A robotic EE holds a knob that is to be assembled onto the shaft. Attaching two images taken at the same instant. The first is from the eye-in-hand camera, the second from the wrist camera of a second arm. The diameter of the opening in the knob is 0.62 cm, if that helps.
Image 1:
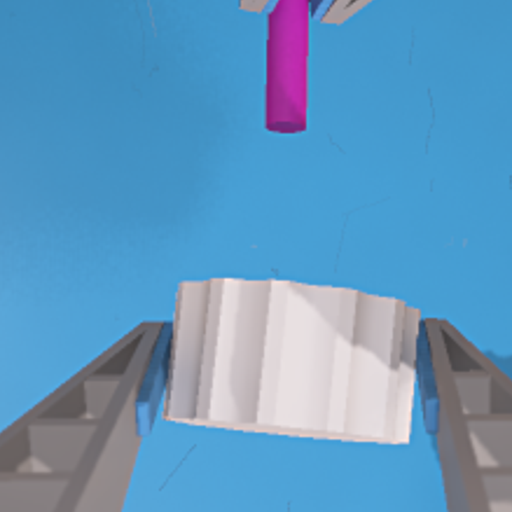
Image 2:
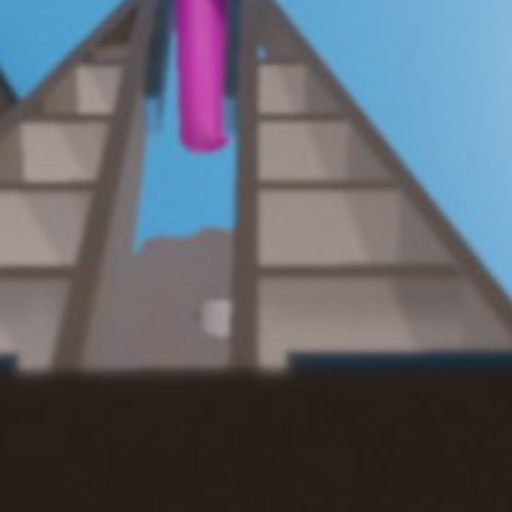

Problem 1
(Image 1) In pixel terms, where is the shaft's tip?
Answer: (285, 127)

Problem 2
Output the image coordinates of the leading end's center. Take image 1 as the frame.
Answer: (298, 300)

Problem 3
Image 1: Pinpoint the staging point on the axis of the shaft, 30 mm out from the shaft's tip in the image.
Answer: (280, 339)

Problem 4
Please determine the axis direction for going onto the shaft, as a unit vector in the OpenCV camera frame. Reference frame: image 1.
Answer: [0.02, -0.99, 0.14]

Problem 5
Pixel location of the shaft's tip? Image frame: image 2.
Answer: (204, 138)

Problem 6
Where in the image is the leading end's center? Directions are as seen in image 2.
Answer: (220, 317)

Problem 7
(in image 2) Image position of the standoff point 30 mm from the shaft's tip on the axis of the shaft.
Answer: (209, 331)

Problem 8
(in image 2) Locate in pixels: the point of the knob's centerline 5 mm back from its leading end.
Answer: (217, 347)

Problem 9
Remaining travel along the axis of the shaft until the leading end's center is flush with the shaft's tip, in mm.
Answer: 25 mm

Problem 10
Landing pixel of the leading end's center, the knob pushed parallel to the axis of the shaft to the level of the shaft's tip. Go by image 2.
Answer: (216, 154)

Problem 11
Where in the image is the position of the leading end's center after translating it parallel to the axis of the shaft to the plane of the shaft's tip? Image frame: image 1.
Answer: (302, 123)

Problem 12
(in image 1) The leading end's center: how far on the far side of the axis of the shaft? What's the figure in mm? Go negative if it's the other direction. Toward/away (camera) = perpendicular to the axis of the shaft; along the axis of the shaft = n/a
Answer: -2

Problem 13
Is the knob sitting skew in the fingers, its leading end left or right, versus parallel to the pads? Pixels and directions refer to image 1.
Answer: Right

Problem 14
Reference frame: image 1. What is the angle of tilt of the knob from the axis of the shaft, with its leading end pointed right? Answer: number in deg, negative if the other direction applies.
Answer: 5

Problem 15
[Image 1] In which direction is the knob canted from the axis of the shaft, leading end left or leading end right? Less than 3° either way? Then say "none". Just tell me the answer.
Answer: Right
